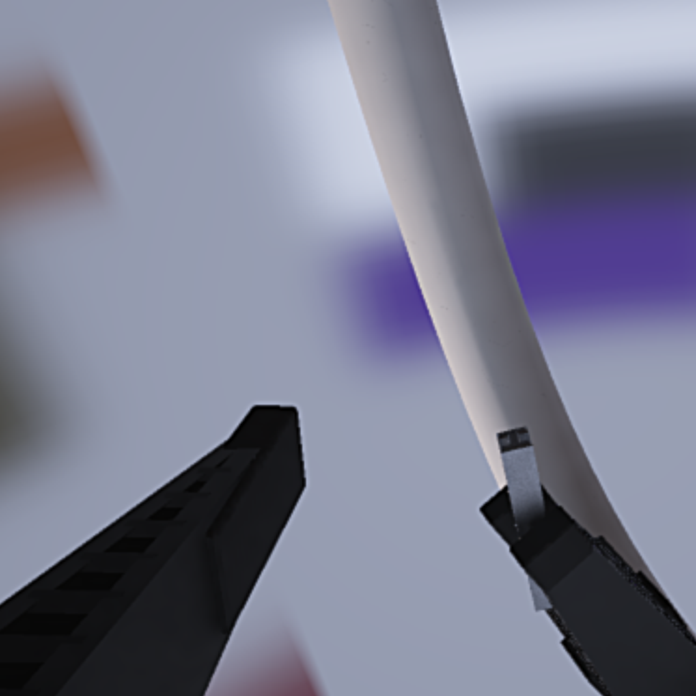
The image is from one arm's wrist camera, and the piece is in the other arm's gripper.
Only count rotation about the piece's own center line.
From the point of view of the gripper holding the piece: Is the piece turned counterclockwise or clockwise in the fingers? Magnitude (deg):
counterclockwise, 18 degrees
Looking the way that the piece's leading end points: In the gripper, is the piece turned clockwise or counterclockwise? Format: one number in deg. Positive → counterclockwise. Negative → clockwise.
18
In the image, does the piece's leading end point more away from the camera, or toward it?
toward
